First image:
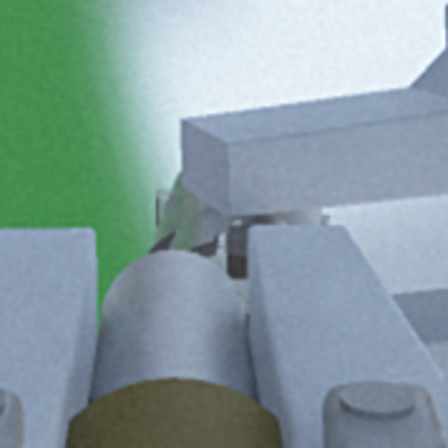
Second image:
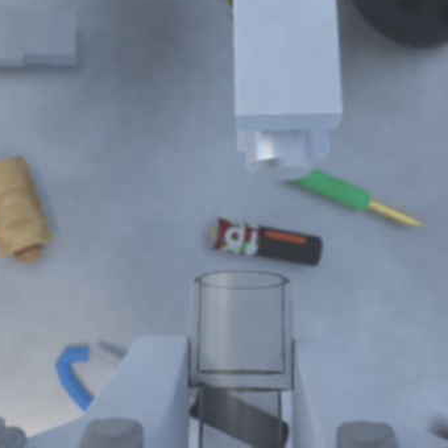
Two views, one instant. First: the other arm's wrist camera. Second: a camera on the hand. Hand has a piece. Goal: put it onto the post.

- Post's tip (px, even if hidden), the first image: [173, 317]
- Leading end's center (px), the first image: [229, 321]
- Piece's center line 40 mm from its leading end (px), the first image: [240, 233]
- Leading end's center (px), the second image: [241, 280]
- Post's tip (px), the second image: [281, 173]
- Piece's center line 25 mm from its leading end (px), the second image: [240, 422]
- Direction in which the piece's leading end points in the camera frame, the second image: [0.01, -0.92, 0.39]
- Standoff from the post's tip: 2.27 cm
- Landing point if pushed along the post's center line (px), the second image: [239, 166]
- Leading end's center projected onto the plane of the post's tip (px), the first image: [240, 402]
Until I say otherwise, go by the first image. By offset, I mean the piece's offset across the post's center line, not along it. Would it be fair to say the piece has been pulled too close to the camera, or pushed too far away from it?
pushed
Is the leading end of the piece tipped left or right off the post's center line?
Left
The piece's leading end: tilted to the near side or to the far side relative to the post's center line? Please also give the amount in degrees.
Near side, 1.9 degrees
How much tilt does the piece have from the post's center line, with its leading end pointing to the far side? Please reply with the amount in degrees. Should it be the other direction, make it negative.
-1.9
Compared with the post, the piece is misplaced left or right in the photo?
Right
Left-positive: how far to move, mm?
6.2 mm
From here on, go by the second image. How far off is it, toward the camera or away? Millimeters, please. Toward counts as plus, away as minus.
+6.9 mm
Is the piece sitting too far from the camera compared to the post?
No
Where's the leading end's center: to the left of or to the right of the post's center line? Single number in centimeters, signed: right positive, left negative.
-0.86
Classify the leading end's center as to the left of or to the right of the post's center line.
Left
